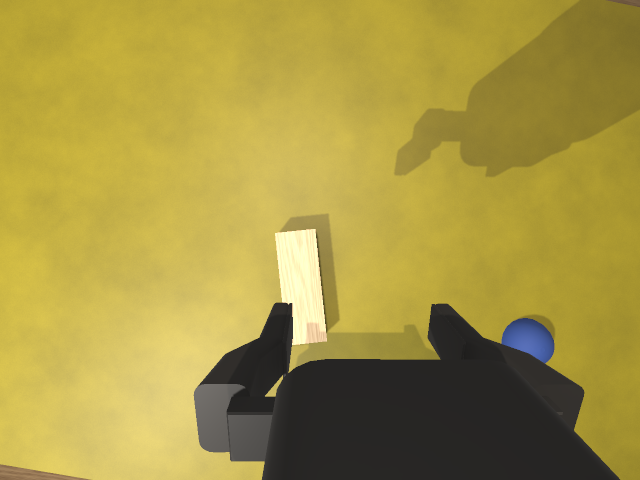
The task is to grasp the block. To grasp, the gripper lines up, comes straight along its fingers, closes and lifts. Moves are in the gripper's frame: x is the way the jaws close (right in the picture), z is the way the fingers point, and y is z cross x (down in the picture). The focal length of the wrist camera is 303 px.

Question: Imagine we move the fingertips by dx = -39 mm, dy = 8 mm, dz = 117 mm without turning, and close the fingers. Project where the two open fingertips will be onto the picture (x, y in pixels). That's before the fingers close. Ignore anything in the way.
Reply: (255, 255) and (330, 256)

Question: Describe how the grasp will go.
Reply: The fingers miss it, and close on air.

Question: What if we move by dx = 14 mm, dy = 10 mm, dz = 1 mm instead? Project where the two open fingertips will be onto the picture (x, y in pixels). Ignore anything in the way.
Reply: (323, 339) and (456, 339)

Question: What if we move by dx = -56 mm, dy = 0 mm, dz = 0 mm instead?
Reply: (165, 319) and (304, 320)

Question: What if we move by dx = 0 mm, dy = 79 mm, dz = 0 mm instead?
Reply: (294, 457) and (412, 457)

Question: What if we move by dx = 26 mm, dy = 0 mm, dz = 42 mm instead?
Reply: (343, 283) and (447, 283)
